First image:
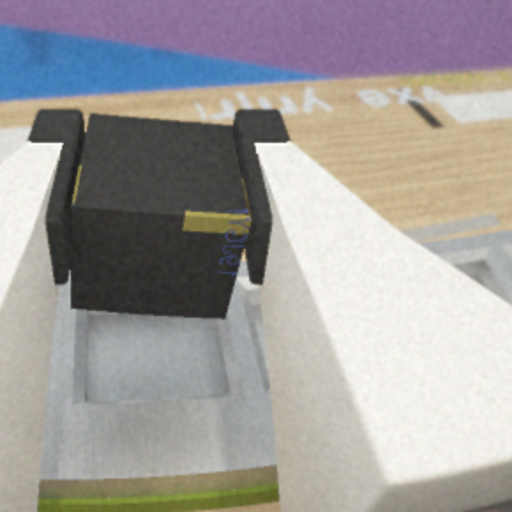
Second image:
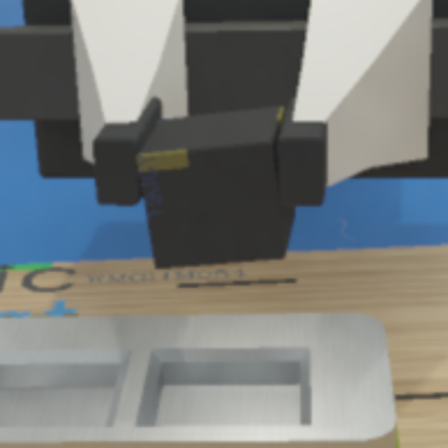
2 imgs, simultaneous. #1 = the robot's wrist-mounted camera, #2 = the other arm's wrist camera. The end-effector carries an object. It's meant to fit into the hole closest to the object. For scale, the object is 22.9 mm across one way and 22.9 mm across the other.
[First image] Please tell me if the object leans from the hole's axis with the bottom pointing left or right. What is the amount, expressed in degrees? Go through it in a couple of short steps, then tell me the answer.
Bottom at (149, 263)
20 mm back along its center line: (161, 163)
If it were straight, that would be at (147, 160)
The difference has a component of 14.0 px right
At about 7.05 px/mm, that's 14.0 / 7.05 = 2.0 mm
Its tail end leans asin(2.0 / 20) = 6° that way, so its bottom points left
Answer: 6 degrees left

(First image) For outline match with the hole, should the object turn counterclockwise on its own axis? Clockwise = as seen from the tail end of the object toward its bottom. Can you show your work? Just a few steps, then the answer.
Across its bottom, its midline runs from (78, 257) to (219, 267)
Matched to the hole, that would run from (78, 260) to (218, 263)
So it's rolled about 4° clockwise
Answer: Yes

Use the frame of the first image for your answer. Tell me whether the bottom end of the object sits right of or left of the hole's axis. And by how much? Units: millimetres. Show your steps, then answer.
Bottom at (149, 263), hole at (153, 337)
Gap along the axis ≈ 25.8 mm
Pushed straight in, it lands at (151, 359)
Its miss has a component of 2.7 px left
Scale that way ≈ 5.18 px/mm
Offset = 2.7 / 5.18 = 0.5 mm
Answer: 0.5 mm left

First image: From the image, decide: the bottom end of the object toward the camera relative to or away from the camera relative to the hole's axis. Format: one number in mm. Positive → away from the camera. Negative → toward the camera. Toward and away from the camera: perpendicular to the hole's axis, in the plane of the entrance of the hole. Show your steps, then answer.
The first image: bottom at (149, 263), hole at (153, 337)
The second image: bottom at (227, 242), hole at (226, 384)
Let g be the gap along the axis, d the offset away from the first image's camera, and s the offset to the right in the first image
s ≈ -0.5 mm
In the first image it looks 12.1 mm out along the axis: 0.64 g + 0.77 d = 12.1
In the second image it looks 25.4 mm out along the axis: 0.89 g - 0.46 d + 0.05 s = 25.4
Solving: g = 25.7 mm, d = -5.6 mm
Answer: -5.6
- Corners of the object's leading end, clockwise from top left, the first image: (85, 212), (214, 222), (224, 320), (70, 310)
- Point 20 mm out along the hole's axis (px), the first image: (152, 265)
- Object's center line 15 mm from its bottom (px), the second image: (216, 161)
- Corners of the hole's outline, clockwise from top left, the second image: (160, 353), (300, 351), (300, 420), (147, 421)
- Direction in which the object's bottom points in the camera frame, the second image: [0.14, 0.90, 0.42]
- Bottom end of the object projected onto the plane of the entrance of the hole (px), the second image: (232, 371)

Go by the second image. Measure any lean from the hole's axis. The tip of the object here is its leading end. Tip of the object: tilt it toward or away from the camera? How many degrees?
Away, 2°

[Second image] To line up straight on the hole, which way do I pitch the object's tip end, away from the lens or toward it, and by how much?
Away from the lens, 2°

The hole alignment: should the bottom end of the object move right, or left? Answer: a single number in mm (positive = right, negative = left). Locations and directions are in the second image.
-1.2
